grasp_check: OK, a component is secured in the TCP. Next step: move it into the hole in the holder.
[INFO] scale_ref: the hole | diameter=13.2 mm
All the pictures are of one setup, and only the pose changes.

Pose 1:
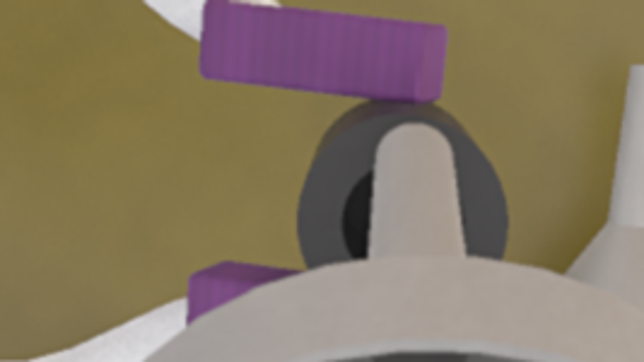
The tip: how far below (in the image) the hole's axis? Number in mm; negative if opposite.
-7
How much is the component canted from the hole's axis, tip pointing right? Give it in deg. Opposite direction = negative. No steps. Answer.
1
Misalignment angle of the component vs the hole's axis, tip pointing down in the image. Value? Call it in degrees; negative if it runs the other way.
-20
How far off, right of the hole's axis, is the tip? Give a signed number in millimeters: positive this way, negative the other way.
1

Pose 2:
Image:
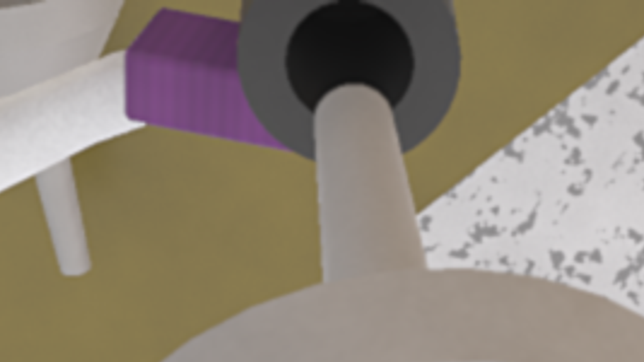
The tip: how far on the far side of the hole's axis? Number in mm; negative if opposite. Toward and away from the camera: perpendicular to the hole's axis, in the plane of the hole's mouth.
5
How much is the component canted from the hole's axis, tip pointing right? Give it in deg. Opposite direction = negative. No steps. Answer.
-3
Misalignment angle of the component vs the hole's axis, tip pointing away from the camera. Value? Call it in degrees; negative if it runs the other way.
-2
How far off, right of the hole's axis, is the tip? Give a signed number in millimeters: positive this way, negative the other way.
0

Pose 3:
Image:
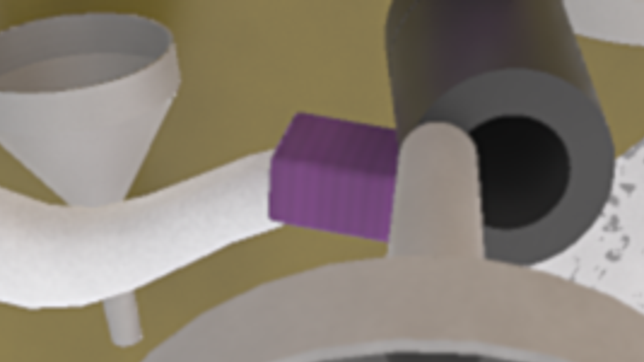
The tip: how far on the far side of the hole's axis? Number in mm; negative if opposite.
-4
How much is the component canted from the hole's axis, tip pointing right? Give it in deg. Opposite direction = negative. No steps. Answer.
5
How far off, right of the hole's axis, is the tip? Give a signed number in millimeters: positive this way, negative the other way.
-7

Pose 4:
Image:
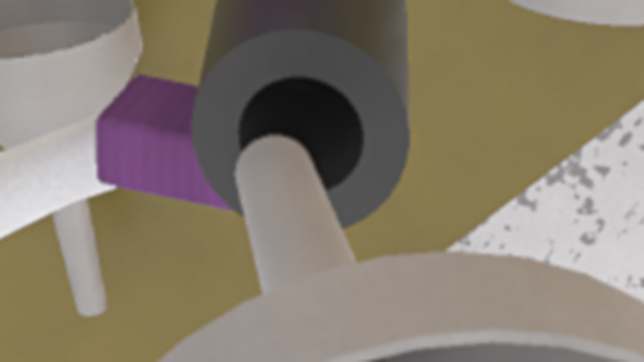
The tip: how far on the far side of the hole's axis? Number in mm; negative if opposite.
3
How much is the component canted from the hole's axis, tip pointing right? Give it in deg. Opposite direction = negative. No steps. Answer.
-11
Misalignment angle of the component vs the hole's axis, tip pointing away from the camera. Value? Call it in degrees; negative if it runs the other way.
3
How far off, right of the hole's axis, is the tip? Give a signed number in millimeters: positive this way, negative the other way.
-2

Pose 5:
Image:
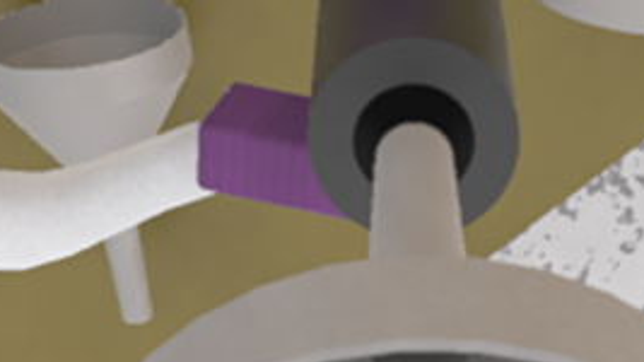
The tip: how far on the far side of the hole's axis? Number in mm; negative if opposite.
0
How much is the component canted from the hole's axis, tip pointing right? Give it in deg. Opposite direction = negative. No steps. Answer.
0
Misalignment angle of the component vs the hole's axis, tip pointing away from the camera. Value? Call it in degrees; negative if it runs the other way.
0
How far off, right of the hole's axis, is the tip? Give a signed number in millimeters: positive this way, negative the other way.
0

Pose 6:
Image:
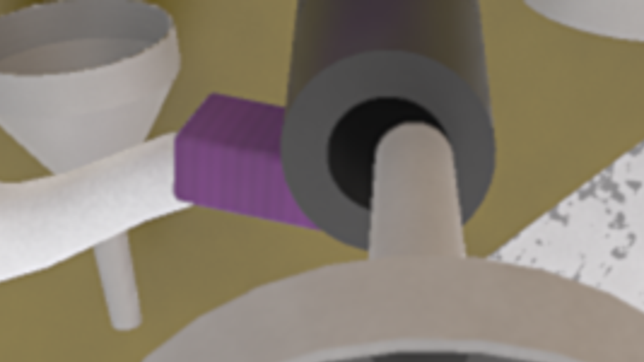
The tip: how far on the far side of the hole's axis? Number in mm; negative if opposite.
0
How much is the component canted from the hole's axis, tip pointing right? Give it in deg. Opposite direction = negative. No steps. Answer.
0
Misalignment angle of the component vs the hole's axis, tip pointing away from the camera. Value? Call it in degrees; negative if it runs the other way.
0
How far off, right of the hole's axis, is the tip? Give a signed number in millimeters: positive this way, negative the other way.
3

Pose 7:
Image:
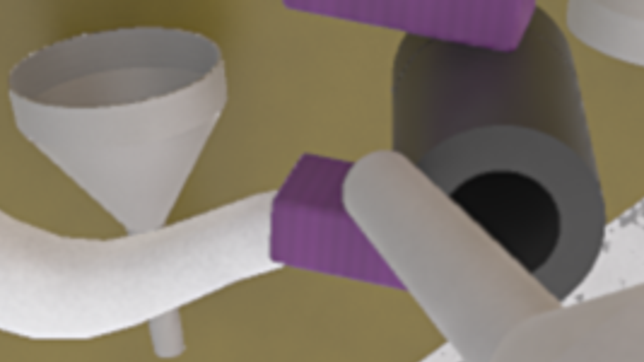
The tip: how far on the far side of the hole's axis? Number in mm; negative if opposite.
-6
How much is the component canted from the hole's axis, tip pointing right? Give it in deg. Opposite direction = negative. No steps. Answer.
-22
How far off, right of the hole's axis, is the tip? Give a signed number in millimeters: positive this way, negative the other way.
-12
